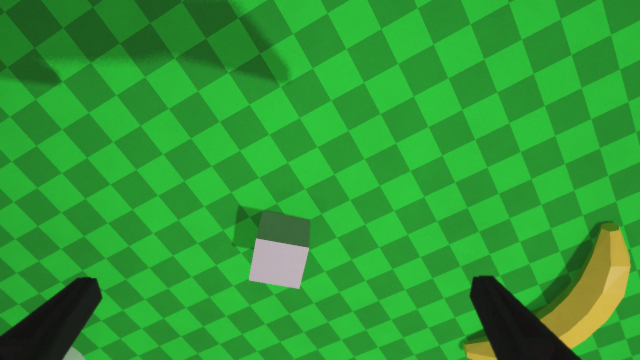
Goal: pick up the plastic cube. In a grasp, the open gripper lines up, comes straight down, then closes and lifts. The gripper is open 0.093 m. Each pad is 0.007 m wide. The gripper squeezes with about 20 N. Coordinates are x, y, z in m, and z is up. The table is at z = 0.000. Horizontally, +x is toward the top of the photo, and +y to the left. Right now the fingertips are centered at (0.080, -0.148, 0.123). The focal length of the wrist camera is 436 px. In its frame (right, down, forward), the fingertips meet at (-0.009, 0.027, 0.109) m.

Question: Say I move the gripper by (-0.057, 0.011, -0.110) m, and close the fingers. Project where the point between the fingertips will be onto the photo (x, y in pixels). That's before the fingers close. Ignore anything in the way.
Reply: (283, 232)

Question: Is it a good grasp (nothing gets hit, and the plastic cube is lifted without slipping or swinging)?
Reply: Yes.

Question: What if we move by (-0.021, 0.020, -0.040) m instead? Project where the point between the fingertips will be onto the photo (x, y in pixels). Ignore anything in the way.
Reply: (240, 258)
